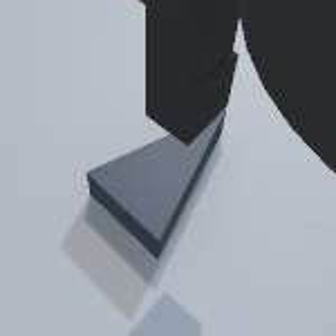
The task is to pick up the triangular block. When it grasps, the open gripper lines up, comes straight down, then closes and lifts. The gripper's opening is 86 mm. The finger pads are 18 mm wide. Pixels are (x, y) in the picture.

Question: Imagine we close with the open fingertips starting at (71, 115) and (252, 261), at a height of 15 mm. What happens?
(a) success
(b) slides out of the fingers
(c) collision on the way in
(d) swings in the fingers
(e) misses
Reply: a
